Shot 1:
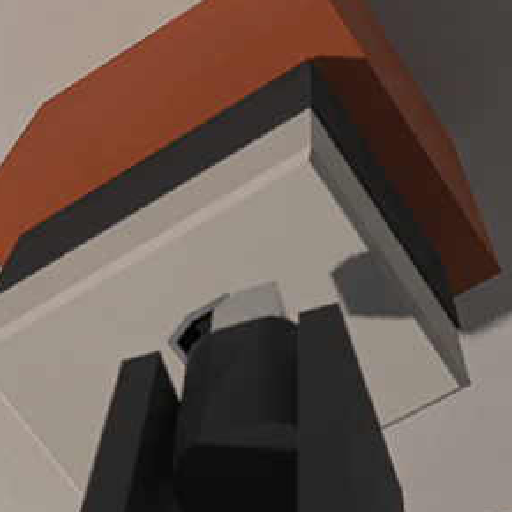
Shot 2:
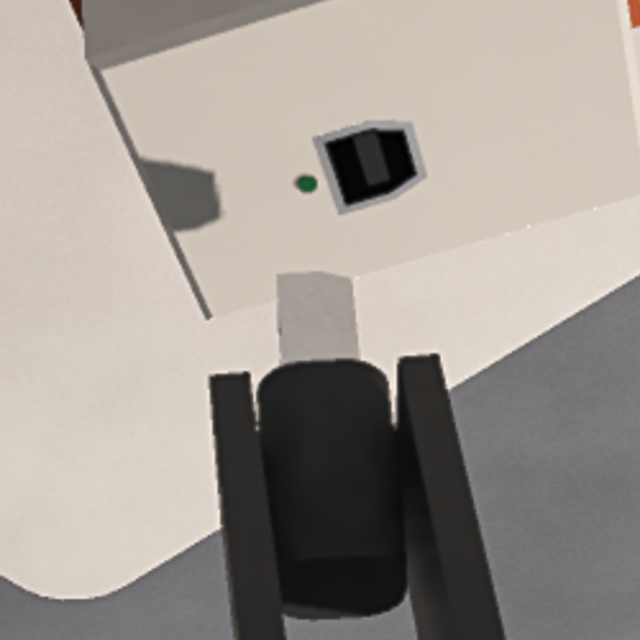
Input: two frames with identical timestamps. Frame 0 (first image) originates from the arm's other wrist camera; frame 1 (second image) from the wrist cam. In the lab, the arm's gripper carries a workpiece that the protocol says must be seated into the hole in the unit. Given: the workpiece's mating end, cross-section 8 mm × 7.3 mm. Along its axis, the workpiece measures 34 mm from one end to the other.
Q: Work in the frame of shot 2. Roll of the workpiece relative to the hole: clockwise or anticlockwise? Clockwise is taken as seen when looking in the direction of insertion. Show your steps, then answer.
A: Across its tip, its midline runs from [277, 299] to [351, 296]
Matched to the hole, that would run from [278, 306] to [350, 289]
So it's rolled about 15° clockwise
Answer: Clockwise
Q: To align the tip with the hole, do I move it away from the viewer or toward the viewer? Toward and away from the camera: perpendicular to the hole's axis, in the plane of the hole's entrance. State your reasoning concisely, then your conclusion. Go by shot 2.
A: Shot 2: tip at [314, 297], hole at [372, 163]
Shot 1: tip at [254, 323], hole at [217, 345]
Let g be the gap along the axis, d the offset away from shot 2's camera, and s the offset to the right in shot 2
s ≈ -8.2 mm
In shot 2 it looks 11.2 mm out along the axis: 0.64 g + 0.77 d + 0.03 s = 11.2
In shot 1 it looks -2.8 mm out along the axis: 0.49 g - 0.72 d + 0.49 s = -2.8
Solving: g = 11.0 mm, d = 5.8 mm
Answer: Toward
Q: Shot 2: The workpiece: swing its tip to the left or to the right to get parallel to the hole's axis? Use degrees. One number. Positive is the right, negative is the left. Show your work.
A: Tip at [314, 297]
30 mm back along its center line: [335, 553]
If it were straight, that would be at [355, 534]
The difference has a component of 23.9 px to the left
At about 11.38 px/mm, that's 23.9 / 11.38 = 2.1 mm
Its tail end leans asin(2.1 / 30) = 4° that way, so its tip points to the right
Answer: -4
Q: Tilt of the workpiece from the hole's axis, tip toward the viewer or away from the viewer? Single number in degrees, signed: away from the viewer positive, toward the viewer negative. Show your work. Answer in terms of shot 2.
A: Tip at [314, 297]
30 mm back along its center line: [335, 553]
If it were straight, that would be at [355, 534]
The difference has a component of 16.3 px away from the viewer
At about 7.04 px/mm, that's 16.3 / 7.04 = 2.3 mm
Its tail end leans asin(2.3 / 30) = 4° that way, so its tip points toward the viewer
Answer: -4
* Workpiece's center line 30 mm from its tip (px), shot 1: [252, 464]
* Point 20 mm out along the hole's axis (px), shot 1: [205, 442]
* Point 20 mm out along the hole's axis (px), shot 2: [403, 302]
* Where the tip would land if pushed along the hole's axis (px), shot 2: [301, 224]
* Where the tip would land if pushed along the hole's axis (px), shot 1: [257, 277]
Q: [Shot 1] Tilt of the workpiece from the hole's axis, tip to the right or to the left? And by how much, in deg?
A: Left, 1 degree
